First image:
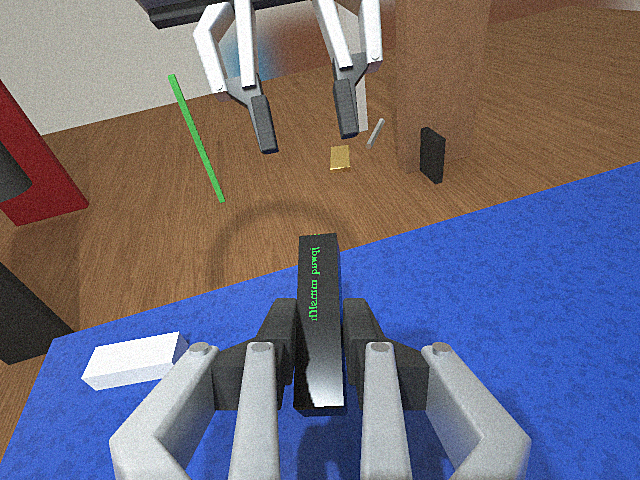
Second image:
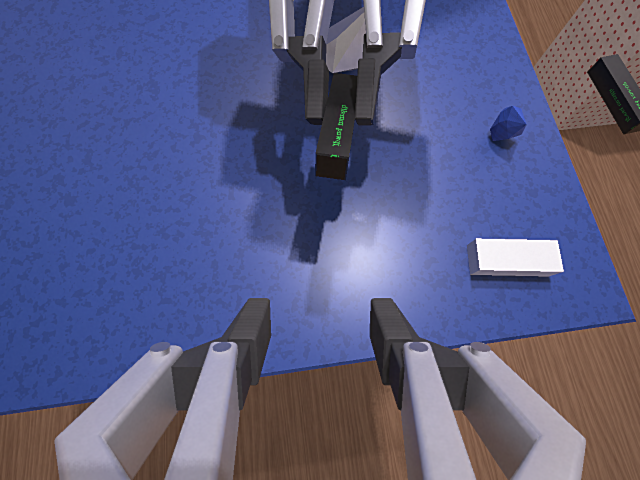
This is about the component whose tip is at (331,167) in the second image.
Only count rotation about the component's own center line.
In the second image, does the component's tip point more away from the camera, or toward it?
toward
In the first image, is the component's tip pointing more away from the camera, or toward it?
away
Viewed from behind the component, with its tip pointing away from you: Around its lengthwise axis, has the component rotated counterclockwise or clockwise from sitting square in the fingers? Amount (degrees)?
8° counterclockwise
